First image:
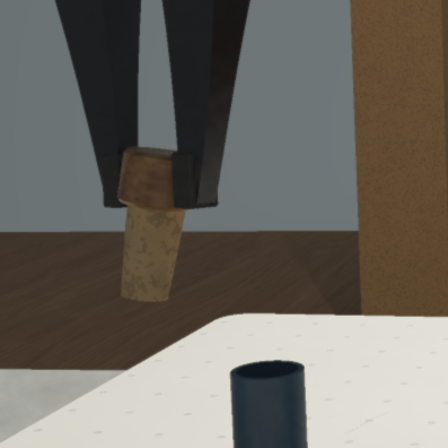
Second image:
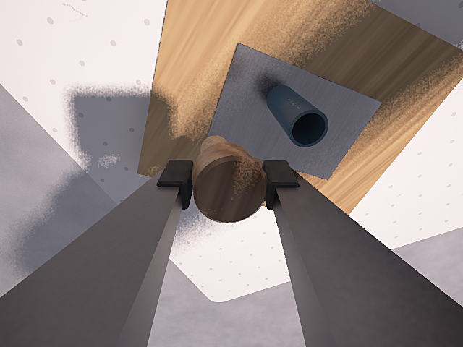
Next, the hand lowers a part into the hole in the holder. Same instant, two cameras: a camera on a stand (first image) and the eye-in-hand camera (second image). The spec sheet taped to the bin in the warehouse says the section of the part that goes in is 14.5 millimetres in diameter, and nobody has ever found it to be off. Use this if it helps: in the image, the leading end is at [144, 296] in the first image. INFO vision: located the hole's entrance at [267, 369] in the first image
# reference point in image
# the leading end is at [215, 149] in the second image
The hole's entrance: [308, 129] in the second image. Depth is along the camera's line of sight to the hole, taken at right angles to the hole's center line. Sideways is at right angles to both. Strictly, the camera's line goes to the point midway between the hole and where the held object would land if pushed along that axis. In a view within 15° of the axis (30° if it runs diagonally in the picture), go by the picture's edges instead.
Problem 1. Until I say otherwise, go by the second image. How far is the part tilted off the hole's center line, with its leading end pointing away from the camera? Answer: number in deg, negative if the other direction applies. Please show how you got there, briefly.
Leading end at [215, 149]
30 mm back along its center line: [227, 180]
If it were straight, that would be at [216, 193]
The difference has a component of 6.2 px closer to the camera
At about 2.88 px/mm, that's 6.2 / 2.88 = 2.2 mm
Its rear end leans asin(2.2 / 30) = 4° that way, so its leading end points farther from the camera
=> 4
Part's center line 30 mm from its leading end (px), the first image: [159, 183]
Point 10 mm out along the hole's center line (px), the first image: [265, 329]
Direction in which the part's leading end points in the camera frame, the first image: [-0.15, 0.99, 0.04]
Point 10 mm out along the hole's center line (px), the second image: [316, 137]
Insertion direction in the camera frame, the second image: [-0.04, -0.55, 0.84]
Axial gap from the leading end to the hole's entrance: 14.0 mm
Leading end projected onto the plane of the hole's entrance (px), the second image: [214, 136]
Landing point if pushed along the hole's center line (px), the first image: [147, 348]
